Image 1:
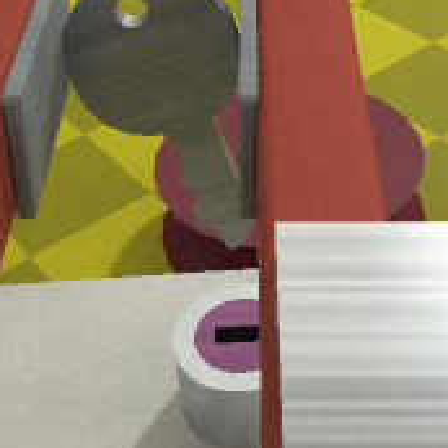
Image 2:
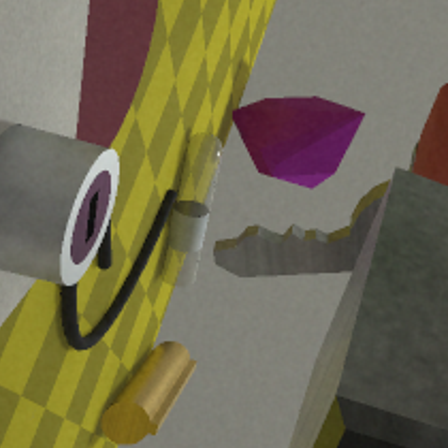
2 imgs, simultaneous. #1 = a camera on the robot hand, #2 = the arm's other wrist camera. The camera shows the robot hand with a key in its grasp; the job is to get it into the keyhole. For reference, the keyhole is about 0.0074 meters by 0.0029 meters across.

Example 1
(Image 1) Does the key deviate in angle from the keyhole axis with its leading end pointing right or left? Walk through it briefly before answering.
Leading end at [237, 241]
30 mm back along its center line: [147, 39]
If it were straight, that would be at [215, 41]
The difference has a component of 68.2 px left
At about 8.57 px/mm, that's 68.2 / 8.57 = 8.0 mm
Its back end leans asin(8.0 / 30) = 15° that way, so its leading end points right
Final answer: right
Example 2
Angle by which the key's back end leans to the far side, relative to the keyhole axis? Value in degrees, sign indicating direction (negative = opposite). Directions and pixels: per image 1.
9
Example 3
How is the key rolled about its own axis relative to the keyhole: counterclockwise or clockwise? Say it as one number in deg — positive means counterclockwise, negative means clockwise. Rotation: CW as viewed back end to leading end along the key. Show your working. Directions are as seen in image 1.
Across its leading end, its midline runs from [229, 243] to [245, 238]
Matched to the keyhole, that would run from [229, 243] to [245, 238]
So it's rolled about 0°
Final answer: 0
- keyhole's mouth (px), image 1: [242, 334]
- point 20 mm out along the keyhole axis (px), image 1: [229, 220]
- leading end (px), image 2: [215, 252]
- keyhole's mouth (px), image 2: [91, 216]
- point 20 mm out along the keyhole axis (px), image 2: [241, 254]
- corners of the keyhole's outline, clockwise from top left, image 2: [98, 188], [93, 233], [84, 244], [89, 199]
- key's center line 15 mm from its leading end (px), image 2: [326, 247]
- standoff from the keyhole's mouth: 16.5 mm
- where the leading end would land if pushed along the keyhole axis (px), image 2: [91, 221]
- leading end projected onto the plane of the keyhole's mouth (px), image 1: [247, 334]
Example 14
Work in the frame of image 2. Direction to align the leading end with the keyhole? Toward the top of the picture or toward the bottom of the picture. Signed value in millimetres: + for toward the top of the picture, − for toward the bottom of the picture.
0.6
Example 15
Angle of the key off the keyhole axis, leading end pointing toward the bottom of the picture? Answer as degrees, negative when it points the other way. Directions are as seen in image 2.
17
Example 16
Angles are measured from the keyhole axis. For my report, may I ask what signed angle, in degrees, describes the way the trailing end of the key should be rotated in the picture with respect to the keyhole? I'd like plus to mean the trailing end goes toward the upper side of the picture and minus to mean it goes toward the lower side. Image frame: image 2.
-17°
